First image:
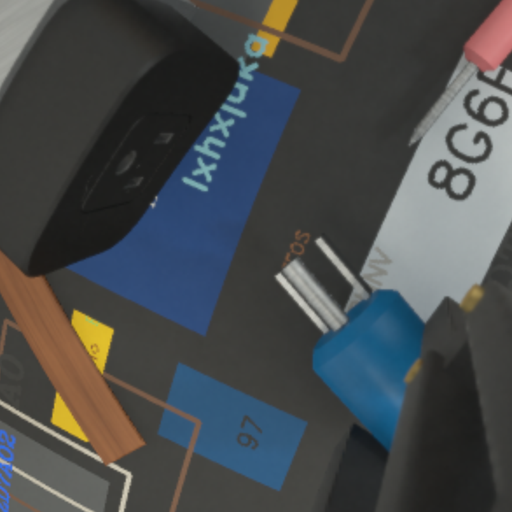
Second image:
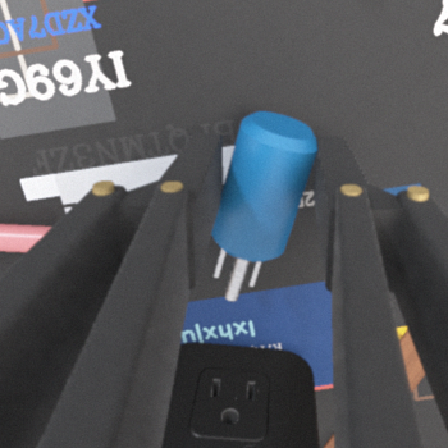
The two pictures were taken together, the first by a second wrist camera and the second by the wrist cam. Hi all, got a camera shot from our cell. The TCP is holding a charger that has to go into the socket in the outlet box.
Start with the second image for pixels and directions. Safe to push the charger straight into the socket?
Not yet. Swing the charger's tail end 9 degrees left, pivoting on its tip. Move the charger 4.3 mm right and 8.5 mm towards the camera. Then push it straight in.
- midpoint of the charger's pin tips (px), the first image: (294, 257)
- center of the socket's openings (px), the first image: (138, 161)
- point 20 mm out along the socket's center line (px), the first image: (202, 218)
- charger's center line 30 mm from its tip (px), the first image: (379, 356)
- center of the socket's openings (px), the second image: (231, 401)
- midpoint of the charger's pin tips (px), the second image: (232, 286)
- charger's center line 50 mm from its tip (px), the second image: (273, 155)
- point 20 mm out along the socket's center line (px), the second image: (237, 355)
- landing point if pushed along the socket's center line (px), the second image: (222, 380)
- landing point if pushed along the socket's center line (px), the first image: (165, 144)
